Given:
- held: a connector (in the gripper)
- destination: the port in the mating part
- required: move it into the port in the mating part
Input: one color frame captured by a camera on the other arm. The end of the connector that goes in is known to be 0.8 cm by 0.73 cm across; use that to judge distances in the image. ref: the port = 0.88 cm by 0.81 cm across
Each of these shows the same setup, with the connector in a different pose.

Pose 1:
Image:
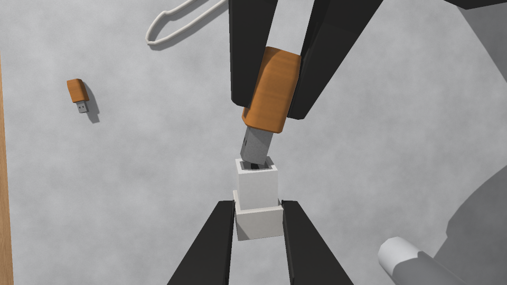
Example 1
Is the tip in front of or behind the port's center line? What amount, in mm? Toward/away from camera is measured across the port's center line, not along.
0.3 mm behind
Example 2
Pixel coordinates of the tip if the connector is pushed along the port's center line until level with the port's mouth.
[251, 164]

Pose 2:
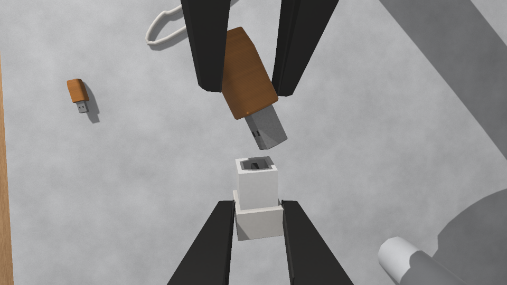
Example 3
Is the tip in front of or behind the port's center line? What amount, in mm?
2.8 mm in front
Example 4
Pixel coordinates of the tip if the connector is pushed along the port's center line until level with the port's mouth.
[273, 167]

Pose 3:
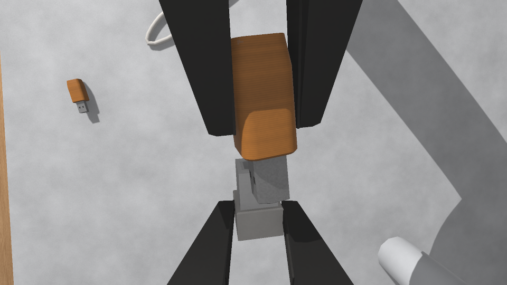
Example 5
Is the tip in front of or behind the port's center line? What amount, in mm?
25.2 mm in front
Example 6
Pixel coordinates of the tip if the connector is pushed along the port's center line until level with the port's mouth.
[269, 203]

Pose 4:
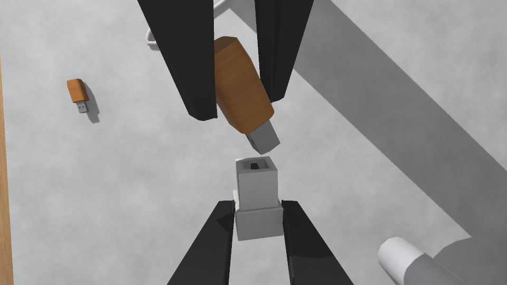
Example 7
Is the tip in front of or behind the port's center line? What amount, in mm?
1.0 mm behind
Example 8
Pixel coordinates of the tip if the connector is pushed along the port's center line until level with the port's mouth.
[266, 163]

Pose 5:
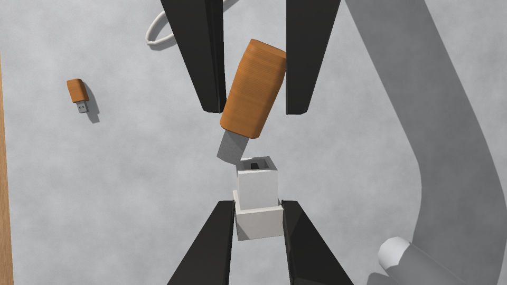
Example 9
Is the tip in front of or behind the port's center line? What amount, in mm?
2.0 mm in front
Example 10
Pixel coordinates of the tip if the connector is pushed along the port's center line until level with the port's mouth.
[229, 168]

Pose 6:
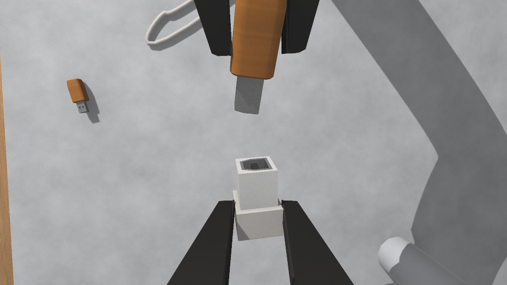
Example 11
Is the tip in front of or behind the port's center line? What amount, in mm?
0.4 mm in front
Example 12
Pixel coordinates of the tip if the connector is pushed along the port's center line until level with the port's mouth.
[248, 165]

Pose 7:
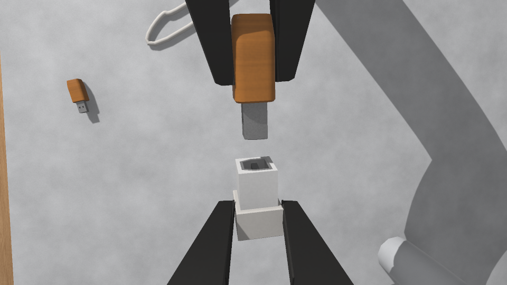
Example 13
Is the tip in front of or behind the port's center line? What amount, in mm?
0.0 mm
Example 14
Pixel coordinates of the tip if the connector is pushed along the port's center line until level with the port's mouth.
[255, 164]

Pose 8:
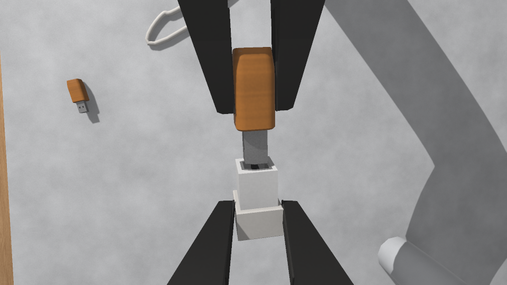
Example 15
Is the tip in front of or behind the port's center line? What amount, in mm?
0.0 mm
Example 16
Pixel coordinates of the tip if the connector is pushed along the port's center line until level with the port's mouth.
[255, 164]
